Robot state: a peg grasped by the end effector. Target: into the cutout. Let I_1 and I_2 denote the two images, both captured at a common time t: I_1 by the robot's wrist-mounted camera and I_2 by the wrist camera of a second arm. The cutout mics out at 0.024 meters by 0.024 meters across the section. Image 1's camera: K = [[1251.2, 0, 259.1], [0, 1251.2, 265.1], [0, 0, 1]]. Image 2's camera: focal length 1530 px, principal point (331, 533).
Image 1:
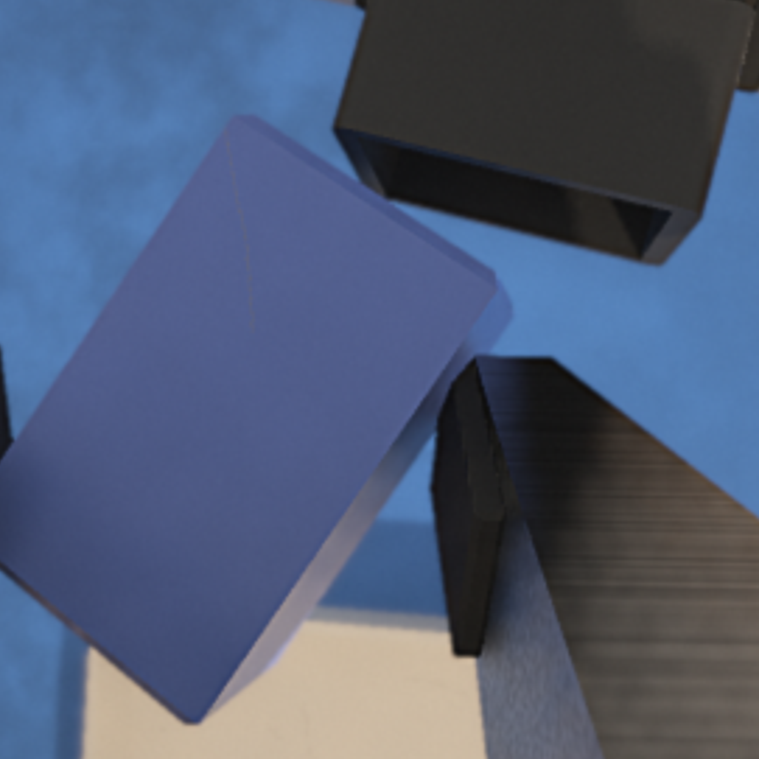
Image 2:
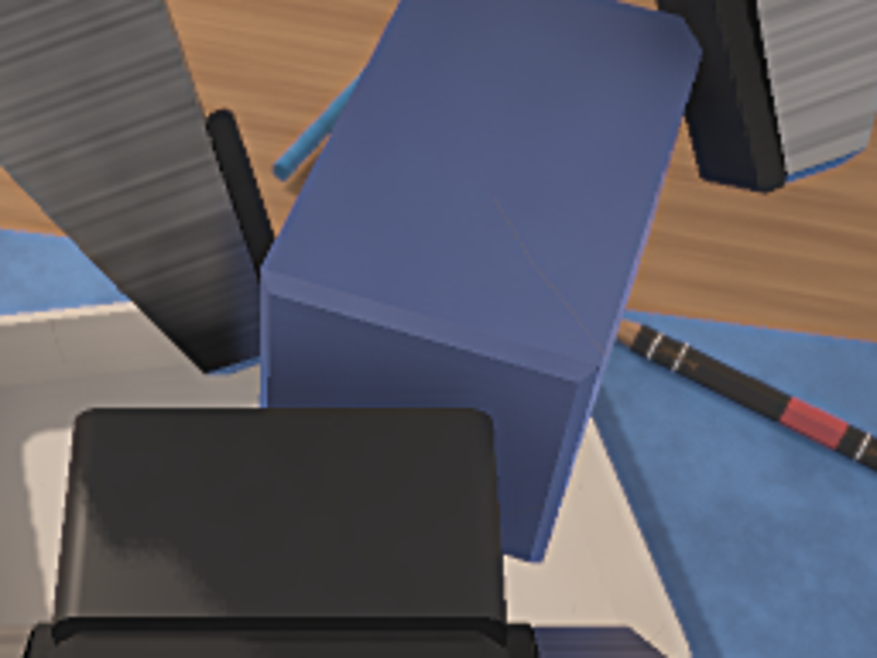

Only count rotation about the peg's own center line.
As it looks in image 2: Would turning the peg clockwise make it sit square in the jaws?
No
